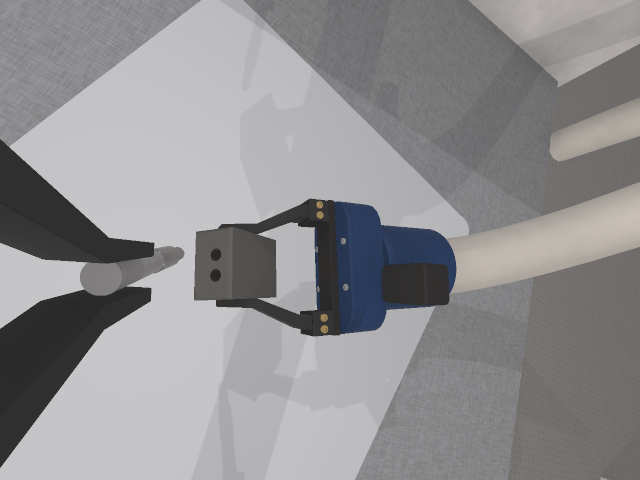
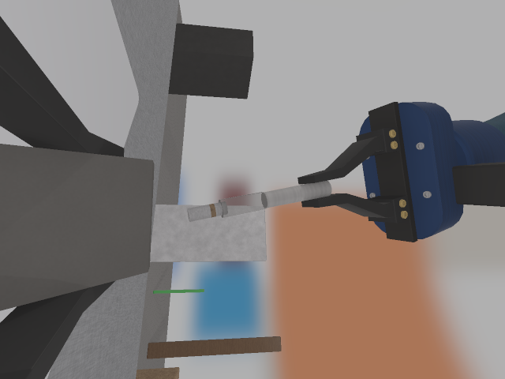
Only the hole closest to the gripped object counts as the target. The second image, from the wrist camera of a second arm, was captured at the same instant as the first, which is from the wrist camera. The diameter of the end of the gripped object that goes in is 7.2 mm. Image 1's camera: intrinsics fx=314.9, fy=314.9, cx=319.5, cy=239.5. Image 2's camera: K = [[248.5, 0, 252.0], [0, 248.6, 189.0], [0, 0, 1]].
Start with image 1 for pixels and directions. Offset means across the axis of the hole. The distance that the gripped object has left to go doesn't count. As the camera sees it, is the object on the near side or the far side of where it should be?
the far side

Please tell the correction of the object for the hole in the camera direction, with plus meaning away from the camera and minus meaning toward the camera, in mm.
-3 mm

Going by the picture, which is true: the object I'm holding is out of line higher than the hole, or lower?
lower

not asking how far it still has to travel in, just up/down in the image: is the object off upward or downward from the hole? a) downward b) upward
a

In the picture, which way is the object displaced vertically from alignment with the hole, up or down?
Down

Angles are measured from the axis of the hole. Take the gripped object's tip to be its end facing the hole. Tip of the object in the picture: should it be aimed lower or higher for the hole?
lower

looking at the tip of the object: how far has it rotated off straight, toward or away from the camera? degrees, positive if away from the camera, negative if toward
+33°

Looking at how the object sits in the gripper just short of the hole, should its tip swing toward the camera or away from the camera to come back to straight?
Its tip should swing 33° toward the camera.
